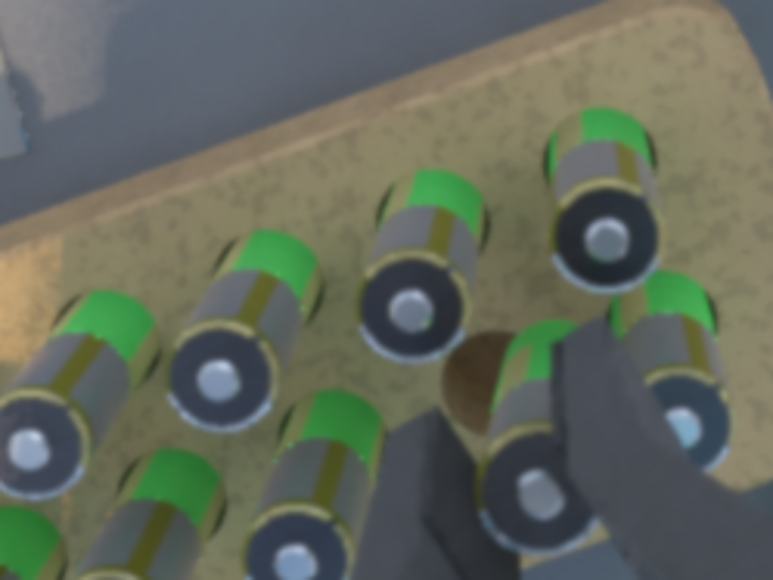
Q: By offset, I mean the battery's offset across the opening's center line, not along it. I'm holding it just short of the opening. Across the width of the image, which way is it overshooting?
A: To the right.
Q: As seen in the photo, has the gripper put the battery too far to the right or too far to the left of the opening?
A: It has put it too far to the right.
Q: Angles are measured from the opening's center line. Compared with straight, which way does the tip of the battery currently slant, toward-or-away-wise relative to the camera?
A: Away from the camera
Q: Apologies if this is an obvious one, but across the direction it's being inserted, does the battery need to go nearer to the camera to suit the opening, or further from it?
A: further
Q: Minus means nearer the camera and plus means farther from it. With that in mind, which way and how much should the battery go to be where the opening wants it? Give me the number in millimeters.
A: +4 mm
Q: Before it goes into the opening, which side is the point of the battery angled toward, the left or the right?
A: It's angled toward the right.
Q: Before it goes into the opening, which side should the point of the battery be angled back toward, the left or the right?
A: It should be angled back toward the left.
